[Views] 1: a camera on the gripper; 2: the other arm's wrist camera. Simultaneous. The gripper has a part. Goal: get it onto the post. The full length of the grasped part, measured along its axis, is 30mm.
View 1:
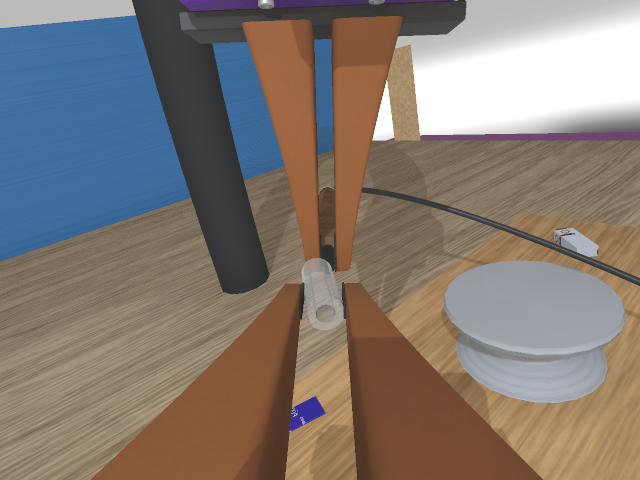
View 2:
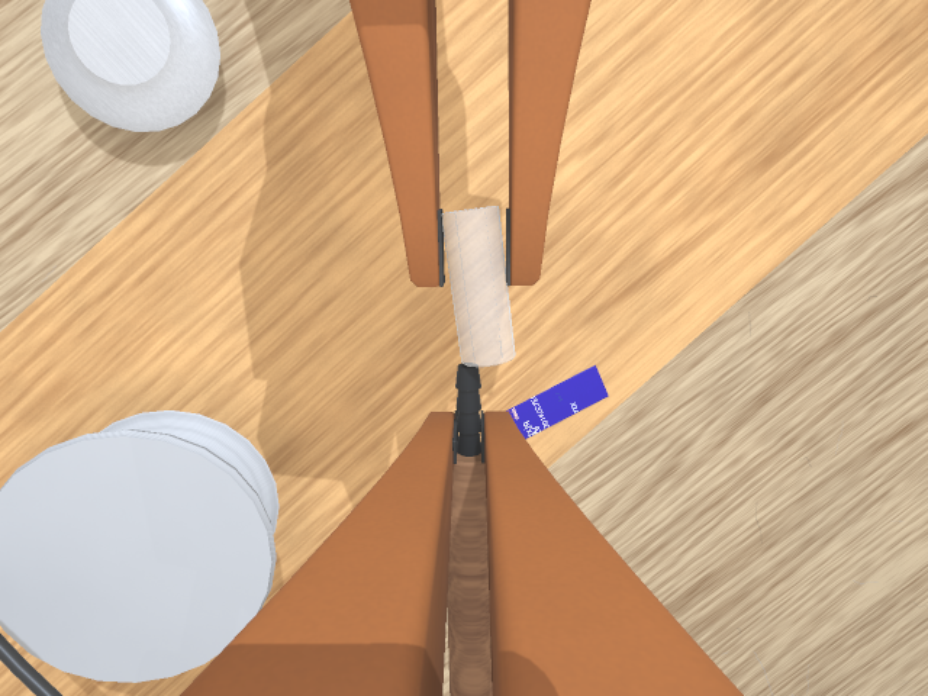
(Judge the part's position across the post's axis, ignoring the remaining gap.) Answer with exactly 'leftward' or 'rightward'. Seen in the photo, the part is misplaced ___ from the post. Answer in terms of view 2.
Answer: rightward
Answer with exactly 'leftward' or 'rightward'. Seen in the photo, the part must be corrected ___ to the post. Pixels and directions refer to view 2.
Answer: leftward
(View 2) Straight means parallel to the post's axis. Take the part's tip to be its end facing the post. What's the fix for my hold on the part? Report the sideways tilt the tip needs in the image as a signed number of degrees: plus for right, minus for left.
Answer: -6°
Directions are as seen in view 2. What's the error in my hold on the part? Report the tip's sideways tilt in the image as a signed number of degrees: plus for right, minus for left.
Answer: 6°
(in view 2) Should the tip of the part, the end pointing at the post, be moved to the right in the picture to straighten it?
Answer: No
